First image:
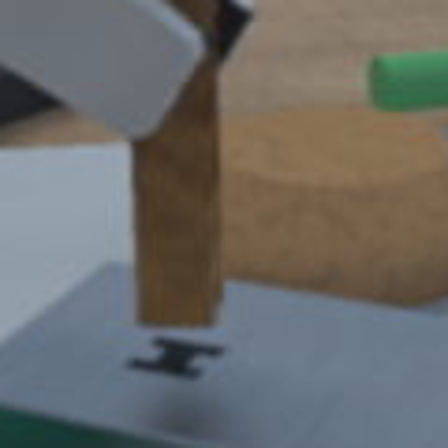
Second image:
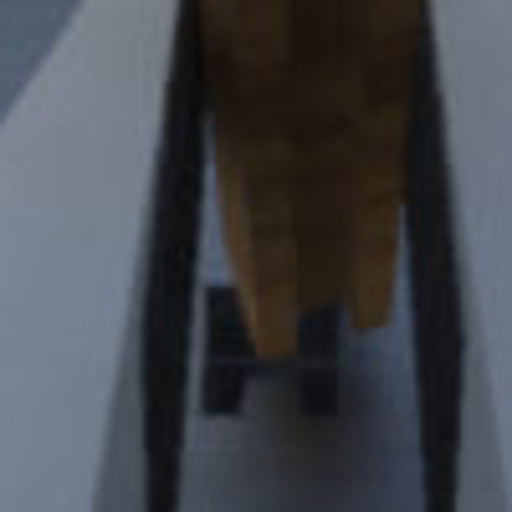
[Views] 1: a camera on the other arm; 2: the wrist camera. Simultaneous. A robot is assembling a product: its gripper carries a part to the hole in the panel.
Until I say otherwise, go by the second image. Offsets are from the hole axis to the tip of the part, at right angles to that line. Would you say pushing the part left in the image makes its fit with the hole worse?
No

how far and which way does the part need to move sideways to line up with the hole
2 mm left

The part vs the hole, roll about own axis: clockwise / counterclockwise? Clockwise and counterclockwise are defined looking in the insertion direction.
Counterclockwise

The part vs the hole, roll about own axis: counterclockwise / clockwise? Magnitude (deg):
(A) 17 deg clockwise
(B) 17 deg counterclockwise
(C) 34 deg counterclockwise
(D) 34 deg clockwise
B

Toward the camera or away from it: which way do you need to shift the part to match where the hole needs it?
Toward

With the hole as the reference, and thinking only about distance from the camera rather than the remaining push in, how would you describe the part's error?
Further from the camera than the target

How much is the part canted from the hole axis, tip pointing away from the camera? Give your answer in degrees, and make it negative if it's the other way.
1

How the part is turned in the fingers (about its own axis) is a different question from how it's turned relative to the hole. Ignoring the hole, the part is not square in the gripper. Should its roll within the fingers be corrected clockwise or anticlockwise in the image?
Clockwise
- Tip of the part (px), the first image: (181, 314)
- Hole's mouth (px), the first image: (175, 356)
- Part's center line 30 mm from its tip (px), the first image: (173, 80)
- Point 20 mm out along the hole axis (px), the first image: (173, 208)
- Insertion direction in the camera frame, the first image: [0.01, 0.96, 0.29]
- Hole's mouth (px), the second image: (272, 348)
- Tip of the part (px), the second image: (305, 283)
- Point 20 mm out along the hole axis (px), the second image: (267, 238)
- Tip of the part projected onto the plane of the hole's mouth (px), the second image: (305, 321)
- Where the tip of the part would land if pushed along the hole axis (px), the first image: (182, 367)
